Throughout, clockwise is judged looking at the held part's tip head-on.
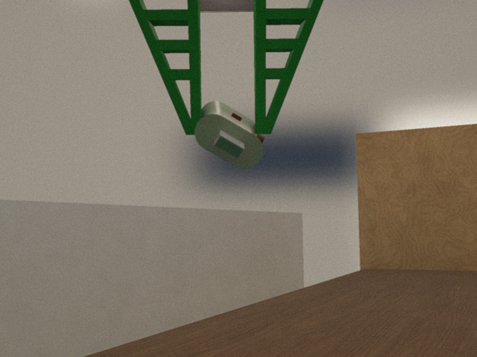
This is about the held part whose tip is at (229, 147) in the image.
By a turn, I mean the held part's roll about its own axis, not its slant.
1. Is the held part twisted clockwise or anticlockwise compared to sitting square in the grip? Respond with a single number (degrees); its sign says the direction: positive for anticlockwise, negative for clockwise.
-31.2
